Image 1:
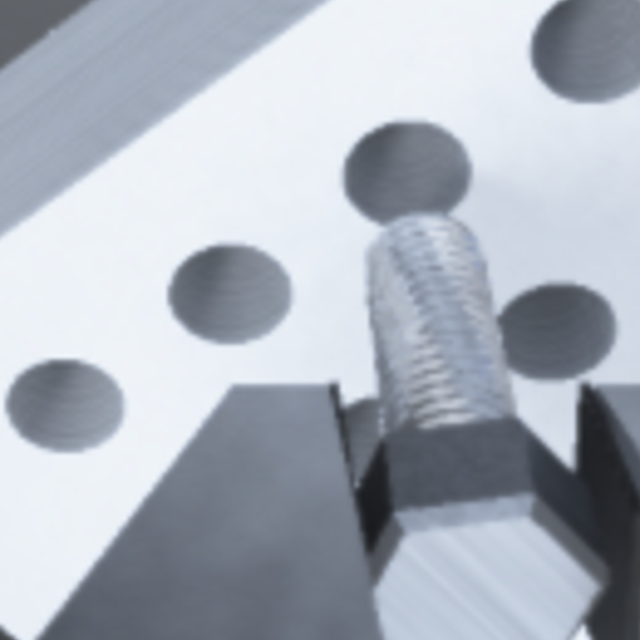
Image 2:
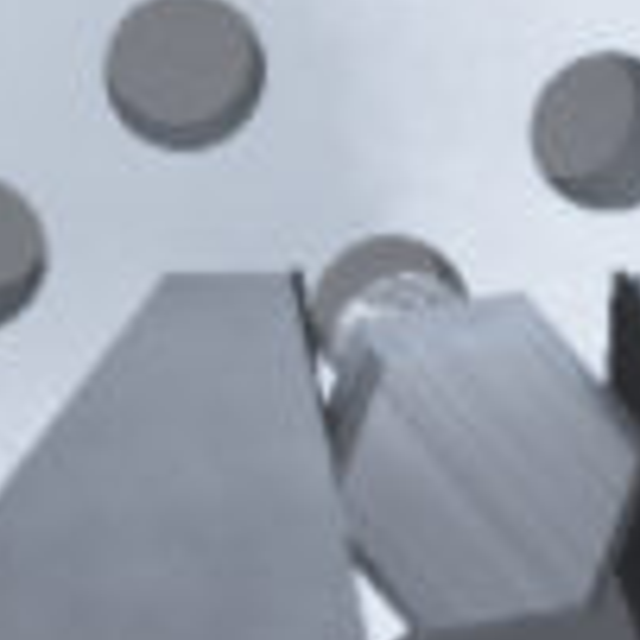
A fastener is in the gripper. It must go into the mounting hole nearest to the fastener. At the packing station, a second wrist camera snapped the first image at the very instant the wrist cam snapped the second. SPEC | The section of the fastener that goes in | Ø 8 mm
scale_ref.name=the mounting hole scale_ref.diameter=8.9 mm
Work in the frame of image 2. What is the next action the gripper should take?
It's lined up and straight, so guide it straight in.
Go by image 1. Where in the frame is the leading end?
(423, 260)
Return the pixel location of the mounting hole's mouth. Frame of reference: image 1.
(406, 175)
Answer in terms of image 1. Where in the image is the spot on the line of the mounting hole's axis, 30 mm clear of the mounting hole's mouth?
(451, 462)
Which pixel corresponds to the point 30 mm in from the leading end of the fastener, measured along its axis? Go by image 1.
(476, 589)
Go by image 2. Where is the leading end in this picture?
(406, 347)
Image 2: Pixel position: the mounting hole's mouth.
(390, 315)
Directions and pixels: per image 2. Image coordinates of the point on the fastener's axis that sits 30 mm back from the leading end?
(482, 479)
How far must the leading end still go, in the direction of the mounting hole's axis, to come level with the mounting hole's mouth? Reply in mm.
10.2 mm
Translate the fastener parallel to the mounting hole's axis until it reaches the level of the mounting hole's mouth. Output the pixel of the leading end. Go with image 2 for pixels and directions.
(387, 315)
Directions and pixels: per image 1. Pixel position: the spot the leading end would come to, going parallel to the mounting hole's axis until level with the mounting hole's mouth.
(409, 175)
